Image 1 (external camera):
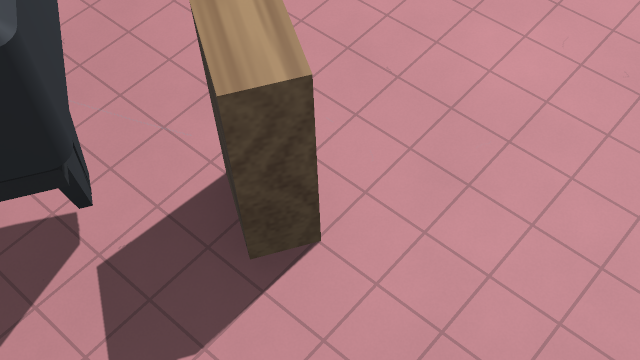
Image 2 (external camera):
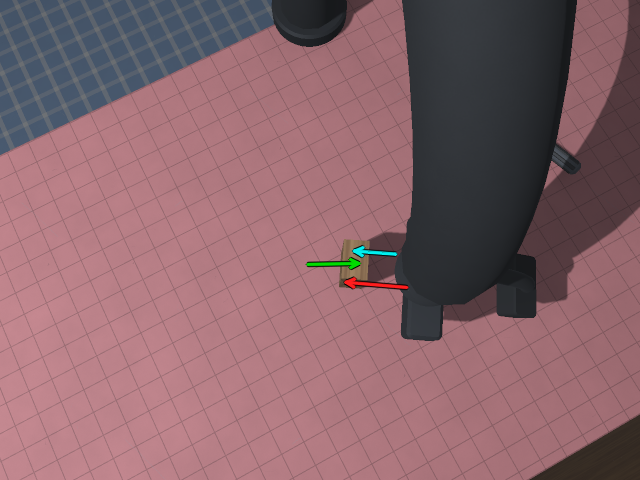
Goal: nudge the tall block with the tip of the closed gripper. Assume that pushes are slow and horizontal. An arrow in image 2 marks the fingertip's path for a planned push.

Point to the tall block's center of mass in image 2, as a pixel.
(353, 265)
